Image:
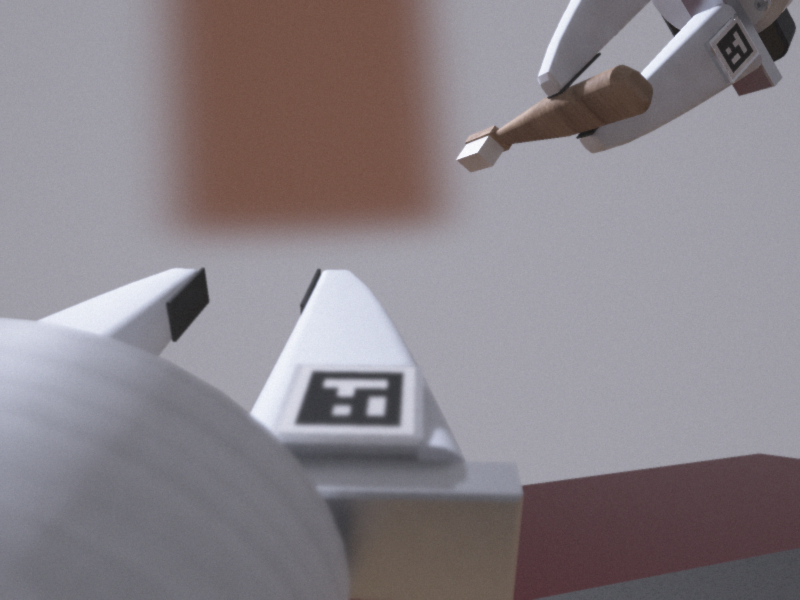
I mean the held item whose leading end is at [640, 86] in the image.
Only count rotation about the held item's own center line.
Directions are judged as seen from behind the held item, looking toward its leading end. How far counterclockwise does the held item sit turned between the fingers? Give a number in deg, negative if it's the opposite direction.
-10

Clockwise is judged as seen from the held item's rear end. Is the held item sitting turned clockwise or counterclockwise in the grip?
Clockwise

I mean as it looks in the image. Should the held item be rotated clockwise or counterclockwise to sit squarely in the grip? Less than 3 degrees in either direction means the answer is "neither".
Clockwise
